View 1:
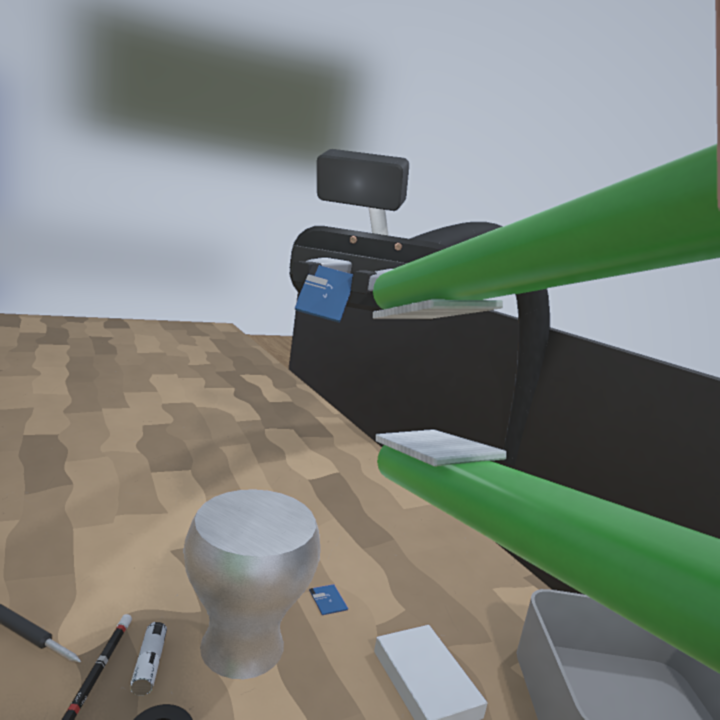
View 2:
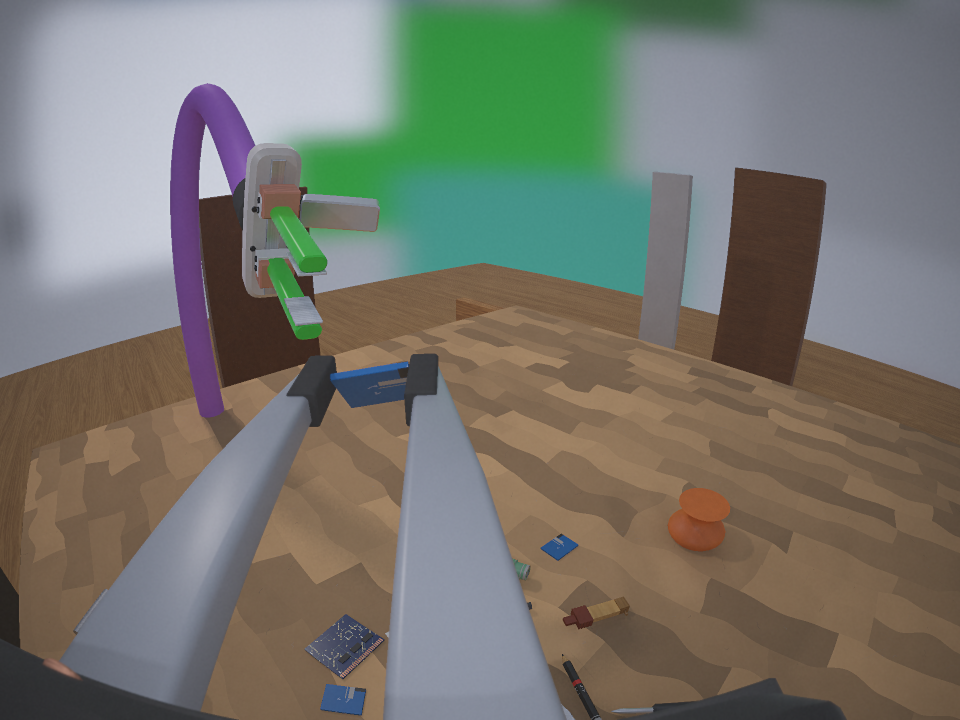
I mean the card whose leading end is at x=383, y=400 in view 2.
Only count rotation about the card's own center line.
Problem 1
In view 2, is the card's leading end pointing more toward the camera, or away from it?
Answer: Away

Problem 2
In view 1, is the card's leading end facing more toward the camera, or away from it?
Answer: Toward

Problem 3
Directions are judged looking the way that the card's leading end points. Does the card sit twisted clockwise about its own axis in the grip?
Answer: No

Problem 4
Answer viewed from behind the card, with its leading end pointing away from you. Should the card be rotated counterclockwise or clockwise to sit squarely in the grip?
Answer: Clockwise

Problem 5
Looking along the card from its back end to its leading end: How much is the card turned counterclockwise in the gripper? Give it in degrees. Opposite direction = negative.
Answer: 9

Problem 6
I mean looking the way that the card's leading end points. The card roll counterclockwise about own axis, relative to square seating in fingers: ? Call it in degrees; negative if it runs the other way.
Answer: 9
